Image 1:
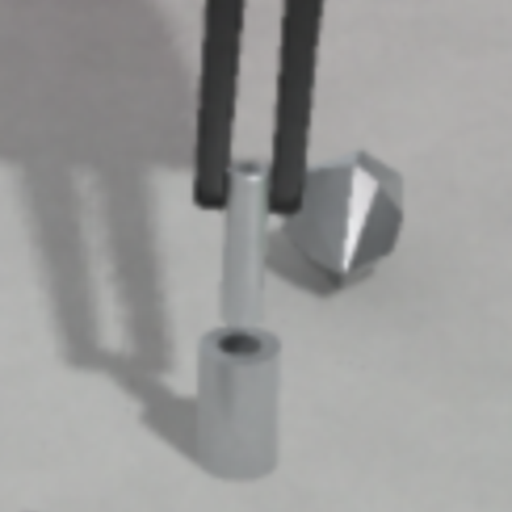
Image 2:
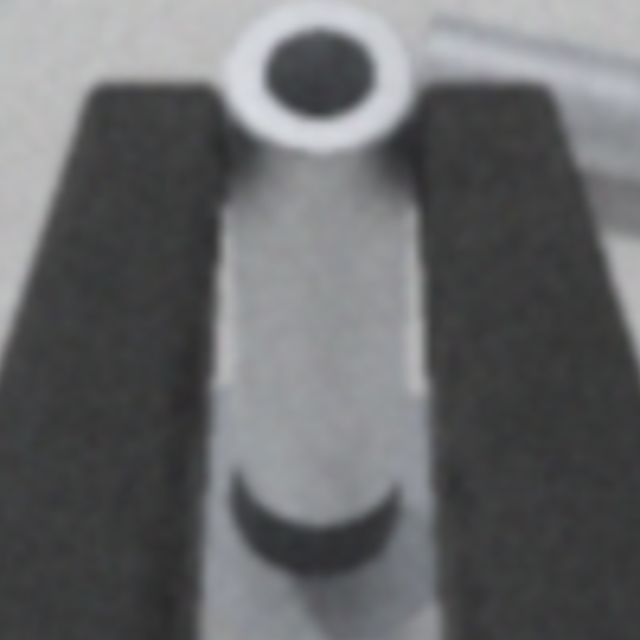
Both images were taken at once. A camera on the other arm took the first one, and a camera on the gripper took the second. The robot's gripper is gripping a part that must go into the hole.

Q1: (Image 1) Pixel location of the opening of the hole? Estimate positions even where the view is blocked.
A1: (239, 344)
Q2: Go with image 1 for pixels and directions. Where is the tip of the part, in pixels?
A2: (240, 318)
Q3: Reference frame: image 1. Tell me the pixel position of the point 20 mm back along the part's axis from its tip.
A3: (246, 222)
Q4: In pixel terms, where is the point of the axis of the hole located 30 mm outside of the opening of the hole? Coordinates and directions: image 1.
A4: (242, 201)
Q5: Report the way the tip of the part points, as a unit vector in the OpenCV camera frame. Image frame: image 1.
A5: [-0.05, 0.94, 0.33]
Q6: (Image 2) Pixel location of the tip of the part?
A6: (320, 448)
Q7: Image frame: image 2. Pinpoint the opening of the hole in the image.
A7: (315, 499)
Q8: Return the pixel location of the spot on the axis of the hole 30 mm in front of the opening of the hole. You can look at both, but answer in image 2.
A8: (342, 157)
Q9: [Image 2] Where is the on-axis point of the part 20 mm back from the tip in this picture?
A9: (320, 221)
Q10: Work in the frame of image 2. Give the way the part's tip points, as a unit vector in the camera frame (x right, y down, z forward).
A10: [0.00, 0.65, 0.76]
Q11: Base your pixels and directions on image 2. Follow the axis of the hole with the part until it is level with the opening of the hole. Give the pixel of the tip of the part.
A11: (315, 504)
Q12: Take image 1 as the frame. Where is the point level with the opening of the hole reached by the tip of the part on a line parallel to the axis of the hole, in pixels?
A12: (239, 343)
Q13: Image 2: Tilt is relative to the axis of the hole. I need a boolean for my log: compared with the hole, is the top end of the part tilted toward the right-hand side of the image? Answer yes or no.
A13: no
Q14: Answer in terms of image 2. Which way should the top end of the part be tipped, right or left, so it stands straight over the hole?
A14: It should be tipped right.
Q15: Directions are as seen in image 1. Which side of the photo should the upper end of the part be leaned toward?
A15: The left.
